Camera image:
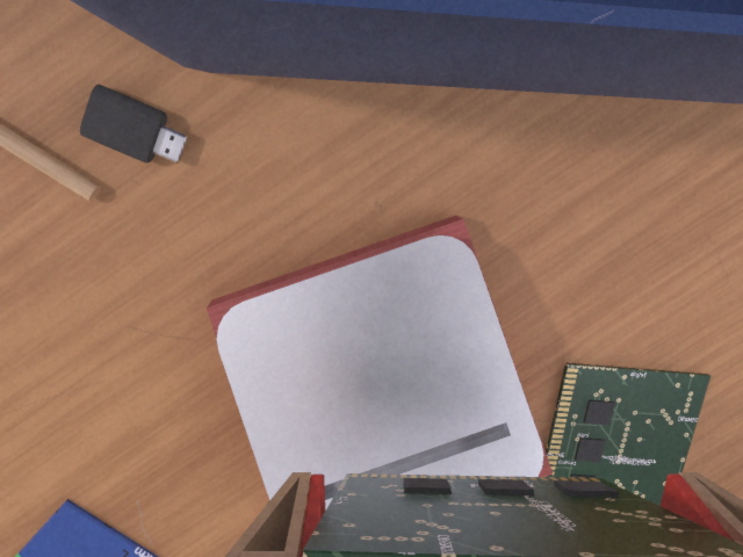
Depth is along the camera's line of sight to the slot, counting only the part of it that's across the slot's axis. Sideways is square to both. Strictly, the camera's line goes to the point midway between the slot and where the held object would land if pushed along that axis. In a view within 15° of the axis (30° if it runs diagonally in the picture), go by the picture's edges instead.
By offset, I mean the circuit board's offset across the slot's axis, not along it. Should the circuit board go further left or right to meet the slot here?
left
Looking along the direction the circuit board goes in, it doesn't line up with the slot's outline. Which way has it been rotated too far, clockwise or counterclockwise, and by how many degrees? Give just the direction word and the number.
clockwise 19
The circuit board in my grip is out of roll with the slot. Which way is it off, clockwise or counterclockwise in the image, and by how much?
Clockwise, by 19°.
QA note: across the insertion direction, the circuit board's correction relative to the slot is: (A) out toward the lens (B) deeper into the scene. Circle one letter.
B
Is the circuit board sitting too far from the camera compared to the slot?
No
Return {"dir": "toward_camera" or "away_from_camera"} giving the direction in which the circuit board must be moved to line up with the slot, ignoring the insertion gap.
{"dir": "away_from_camera"}
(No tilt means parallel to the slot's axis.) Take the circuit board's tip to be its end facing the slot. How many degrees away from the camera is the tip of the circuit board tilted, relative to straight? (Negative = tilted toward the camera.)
12°
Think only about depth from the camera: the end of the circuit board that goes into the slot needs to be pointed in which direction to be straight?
Toward the camera
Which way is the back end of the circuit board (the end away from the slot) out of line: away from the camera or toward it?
Toward it
